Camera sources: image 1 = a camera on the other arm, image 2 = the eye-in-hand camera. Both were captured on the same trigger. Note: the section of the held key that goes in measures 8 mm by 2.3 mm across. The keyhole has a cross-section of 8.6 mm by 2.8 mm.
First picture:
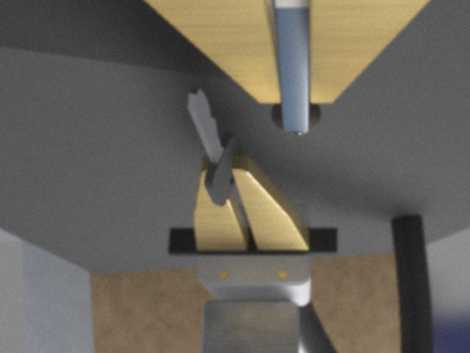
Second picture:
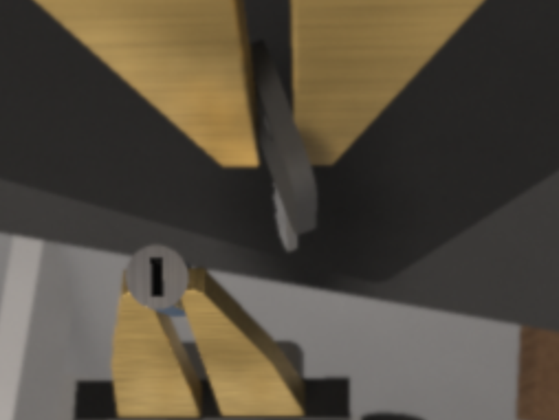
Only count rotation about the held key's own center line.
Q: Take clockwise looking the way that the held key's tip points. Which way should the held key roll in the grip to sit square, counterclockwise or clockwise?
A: Clockwise
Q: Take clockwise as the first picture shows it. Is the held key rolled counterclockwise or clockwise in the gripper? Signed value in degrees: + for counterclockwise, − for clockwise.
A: -20
